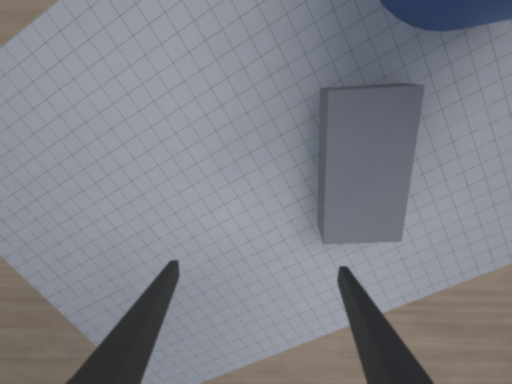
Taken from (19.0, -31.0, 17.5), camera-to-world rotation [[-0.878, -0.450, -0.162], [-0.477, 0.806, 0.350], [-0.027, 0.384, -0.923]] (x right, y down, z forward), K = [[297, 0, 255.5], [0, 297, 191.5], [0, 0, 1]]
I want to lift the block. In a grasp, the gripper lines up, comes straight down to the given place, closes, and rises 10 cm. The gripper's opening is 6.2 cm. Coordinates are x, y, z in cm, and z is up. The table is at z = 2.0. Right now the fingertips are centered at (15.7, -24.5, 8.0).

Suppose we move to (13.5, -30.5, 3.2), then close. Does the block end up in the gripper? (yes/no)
yes

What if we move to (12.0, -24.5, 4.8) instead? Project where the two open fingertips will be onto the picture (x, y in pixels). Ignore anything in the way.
(262, 258) and (384, 262)

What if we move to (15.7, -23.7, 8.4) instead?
(168, 288) and (328, 294)

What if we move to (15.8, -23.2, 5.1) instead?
(181, 249) and (306, 254)

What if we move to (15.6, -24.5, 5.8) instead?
(193, 238) and (328, 243)

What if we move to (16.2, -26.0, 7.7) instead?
(184, 228) and (347, 234)

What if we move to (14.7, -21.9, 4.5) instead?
(194, 269) and (310, 273)

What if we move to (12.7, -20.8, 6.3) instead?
(213, 323) and (336, 328)
